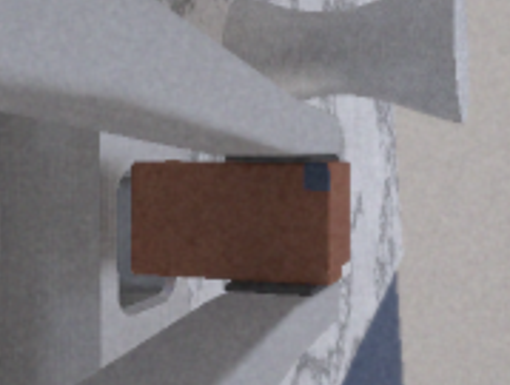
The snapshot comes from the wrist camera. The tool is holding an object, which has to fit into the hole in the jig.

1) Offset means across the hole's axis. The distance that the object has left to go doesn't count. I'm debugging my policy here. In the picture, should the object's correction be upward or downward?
Downward

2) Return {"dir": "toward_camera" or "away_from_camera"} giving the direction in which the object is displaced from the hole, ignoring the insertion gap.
{"dir": "toward_camera"}

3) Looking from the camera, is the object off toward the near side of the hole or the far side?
Near side

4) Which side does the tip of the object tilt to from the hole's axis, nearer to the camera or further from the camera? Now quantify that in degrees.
1 deg further

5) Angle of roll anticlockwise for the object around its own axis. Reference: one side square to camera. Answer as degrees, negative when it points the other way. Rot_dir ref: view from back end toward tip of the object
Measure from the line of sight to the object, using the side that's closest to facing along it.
+6

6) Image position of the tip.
(150, 214)

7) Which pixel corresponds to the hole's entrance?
(148, 238)

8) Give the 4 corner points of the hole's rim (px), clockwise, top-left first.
(121, 177), (171, 174), (172, 292), (122, 311)

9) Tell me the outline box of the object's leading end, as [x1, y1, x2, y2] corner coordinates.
[130, 162, 168, 272]

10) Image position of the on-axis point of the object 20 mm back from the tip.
(225, 217)

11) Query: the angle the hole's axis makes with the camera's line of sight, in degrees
58

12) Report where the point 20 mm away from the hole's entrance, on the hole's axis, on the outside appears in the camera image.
(218, 239)

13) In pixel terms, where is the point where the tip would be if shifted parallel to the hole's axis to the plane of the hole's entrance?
(119, 214)

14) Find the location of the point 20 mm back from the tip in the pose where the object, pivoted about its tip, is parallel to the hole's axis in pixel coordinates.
(226, 215)
